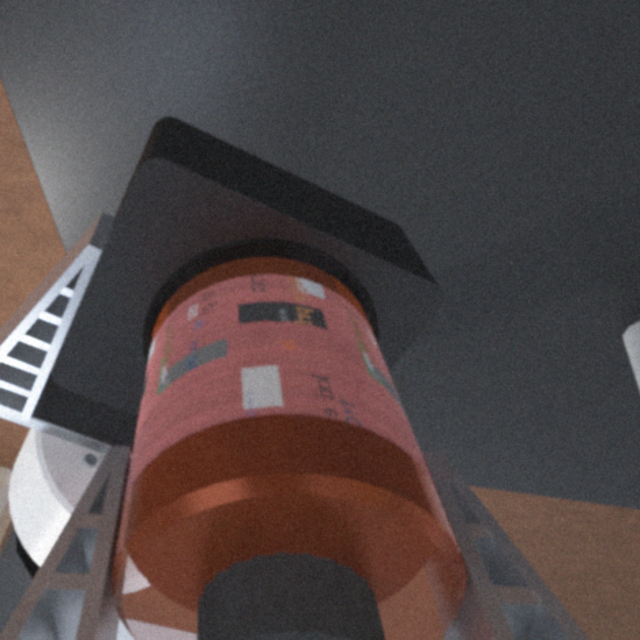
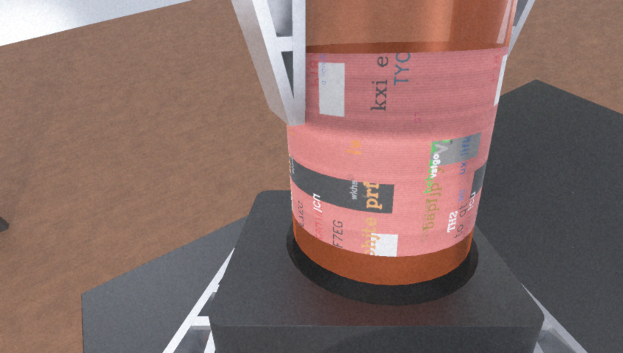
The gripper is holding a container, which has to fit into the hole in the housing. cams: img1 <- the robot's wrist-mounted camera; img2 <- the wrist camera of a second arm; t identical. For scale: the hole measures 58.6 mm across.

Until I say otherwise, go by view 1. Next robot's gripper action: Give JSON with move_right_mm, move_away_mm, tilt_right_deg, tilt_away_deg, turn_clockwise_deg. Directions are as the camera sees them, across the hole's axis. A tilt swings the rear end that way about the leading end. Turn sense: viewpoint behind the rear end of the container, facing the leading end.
{"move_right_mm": 0.1, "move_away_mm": 0.0, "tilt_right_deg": 0, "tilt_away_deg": 0, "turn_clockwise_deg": 0}
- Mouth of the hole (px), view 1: (259, 345)
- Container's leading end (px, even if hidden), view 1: (259, 351)
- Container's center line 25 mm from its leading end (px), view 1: (266, 413)
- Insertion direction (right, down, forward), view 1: [0.04, -0.51, 0.86]
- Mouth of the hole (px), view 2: (377, 235)
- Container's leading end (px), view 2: (377, 229)
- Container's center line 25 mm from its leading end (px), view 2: (381, 160)
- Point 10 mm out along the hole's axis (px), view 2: (379, 209)
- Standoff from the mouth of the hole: 2 mm
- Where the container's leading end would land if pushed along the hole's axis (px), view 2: (377, 235)
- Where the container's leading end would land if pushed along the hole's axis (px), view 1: (259, 345)
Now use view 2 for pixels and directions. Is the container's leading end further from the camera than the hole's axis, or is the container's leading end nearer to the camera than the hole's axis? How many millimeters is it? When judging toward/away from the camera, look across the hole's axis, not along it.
0 mm
